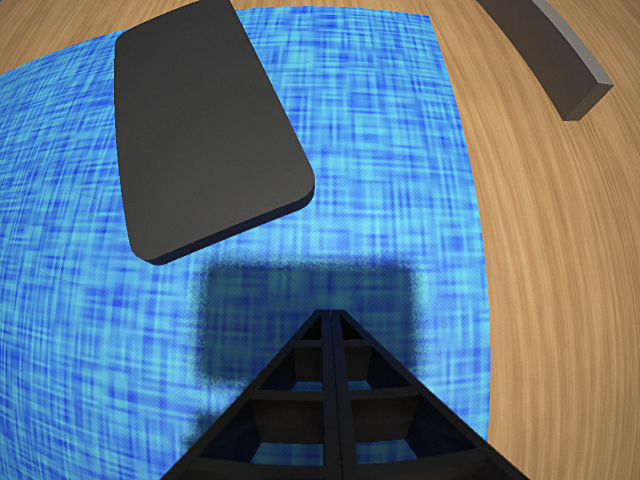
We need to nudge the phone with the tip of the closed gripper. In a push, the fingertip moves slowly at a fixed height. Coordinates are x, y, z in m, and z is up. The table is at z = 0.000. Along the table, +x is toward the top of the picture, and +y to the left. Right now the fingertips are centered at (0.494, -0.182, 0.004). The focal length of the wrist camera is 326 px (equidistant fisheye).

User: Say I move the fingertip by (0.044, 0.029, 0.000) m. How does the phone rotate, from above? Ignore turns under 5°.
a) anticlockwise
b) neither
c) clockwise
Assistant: b
